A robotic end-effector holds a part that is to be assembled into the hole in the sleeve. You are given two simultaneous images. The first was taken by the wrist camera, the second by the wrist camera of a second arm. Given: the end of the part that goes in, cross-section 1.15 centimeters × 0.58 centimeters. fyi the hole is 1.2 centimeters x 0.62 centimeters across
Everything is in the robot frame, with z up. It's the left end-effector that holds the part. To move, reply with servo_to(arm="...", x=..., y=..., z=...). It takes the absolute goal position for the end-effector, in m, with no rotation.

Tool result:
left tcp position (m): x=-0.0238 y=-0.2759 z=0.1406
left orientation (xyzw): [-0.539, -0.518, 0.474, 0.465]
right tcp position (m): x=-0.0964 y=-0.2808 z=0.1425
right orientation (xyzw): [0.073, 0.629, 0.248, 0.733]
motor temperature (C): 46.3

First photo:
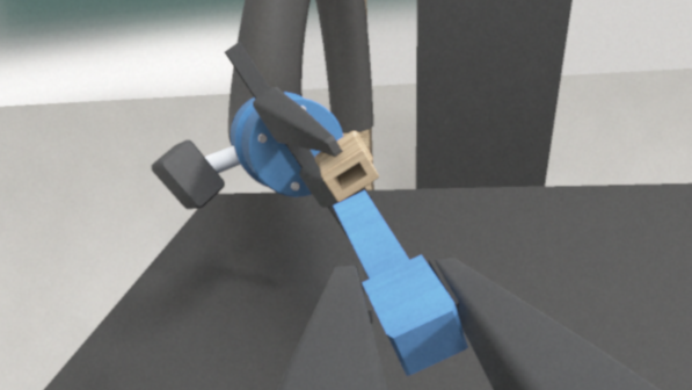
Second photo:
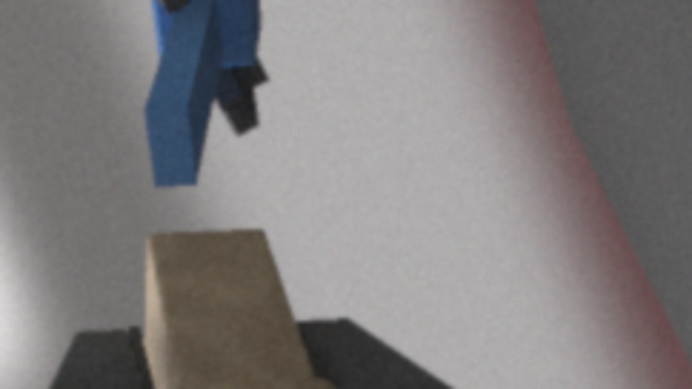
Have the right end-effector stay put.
servo_to(arm="right", x=-0.0964, y=-0.2808, z=0.1425)
